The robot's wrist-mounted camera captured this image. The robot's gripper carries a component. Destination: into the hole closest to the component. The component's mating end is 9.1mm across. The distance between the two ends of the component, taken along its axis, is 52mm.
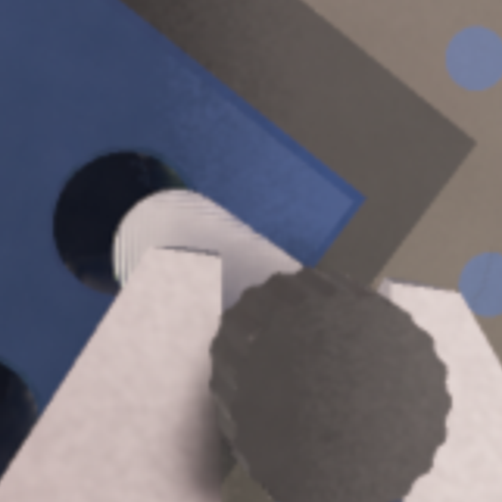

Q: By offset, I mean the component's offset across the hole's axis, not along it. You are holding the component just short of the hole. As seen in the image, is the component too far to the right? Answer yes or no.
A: Yes
